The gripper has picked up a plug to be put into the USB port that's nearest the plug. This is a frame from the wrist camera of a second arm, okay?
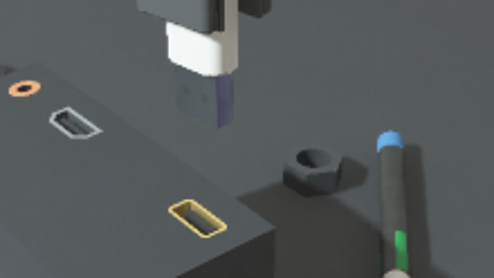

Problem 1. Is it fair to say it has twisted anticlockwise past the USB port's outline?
Yes

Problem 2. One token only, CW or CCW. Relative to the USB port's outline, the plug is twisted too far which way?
CCW

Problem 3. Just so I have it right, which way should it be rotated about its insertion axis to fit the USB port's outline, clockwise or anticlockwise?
Clockwise

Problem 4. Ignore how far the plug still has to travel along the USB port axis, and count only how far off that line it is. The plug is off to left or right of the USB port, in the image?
Right

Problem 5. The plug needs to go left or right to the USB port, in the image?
Left

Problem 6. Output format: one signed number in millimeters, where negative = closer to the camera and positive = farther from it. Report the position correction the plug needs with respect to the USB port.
-3.2
